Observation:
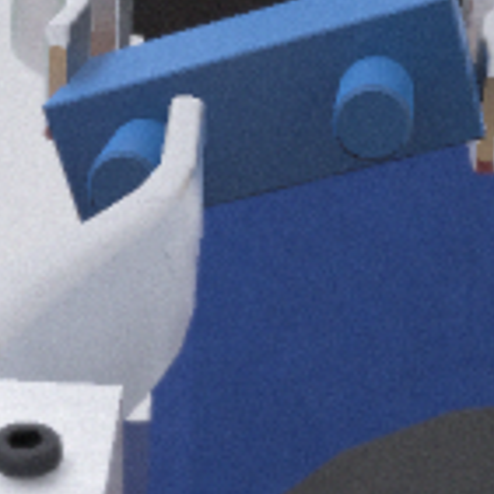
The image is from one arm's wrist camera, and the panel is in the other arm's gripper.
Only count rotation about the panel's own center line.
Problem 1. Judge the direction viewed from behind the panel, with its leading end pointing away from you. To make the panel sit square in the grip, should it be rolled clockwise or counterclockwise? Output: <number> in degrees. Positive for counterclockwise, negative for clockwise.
20
